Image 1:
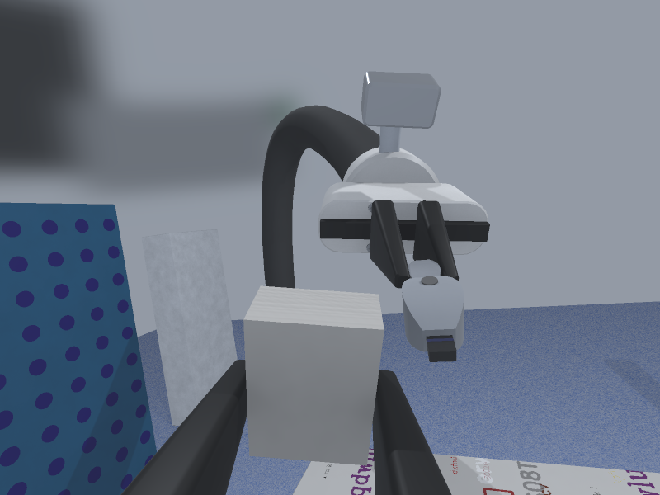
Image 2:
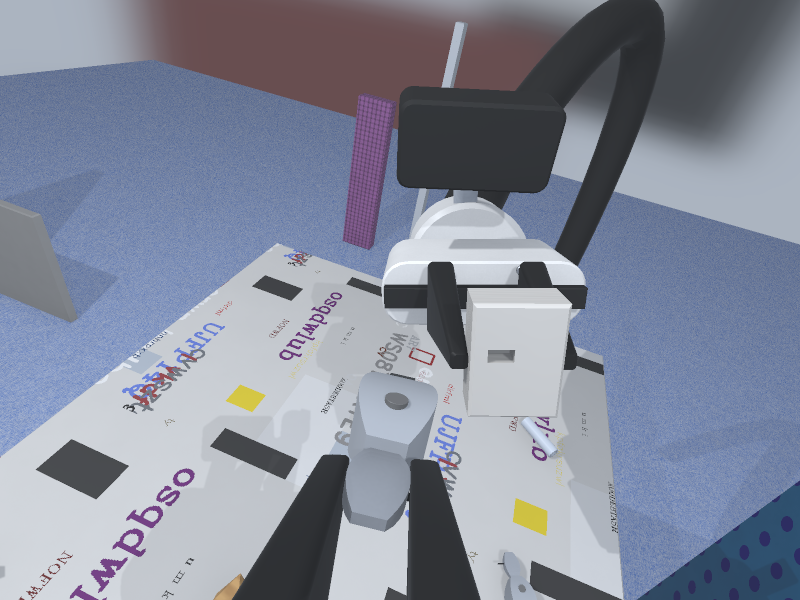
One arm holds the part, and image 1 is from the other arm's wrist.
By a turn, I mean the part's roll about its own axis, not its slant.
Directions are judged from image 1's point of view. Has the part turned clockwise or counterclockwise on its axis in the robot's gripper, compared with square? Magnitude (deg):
counterclockwise, 9 deg
